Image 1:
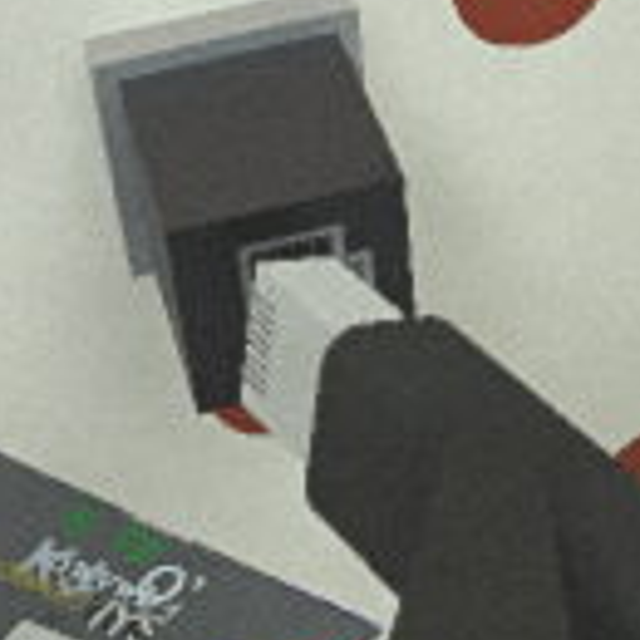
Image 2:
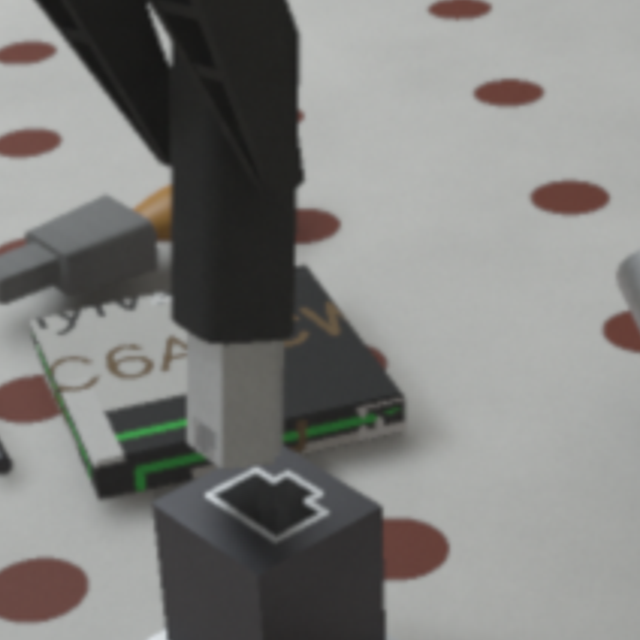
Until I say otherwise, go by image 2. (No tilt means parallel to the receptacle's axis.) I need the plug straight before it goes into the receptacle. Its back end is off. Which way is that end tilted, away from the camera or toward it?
Away from the camera.
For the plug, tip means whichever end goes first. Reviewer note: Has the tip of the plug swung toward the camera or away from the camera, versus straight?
The tip has swung 17° toward the camera.
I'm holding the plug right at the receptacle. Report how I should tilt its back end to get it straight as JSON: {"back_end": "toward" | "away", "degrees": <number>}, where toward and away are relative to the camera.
{"back_end": "toward", "degrees": 17}
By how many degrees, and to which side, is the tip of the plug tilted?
5° to the left
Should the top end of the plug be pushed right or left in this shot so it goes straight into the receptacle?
Left.
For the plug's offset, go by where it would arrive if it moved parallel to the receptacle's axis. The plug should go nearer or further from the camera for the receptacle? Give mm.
Nearer, 1 mm.
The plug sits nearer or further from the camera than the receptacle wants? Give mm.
Further, 1 mm.
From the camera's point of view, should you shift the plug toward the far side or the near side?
The near side
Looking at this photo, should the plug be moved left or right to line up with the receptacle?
It should be moved right.
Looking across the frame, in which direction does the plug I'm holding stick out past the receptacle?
To the left.
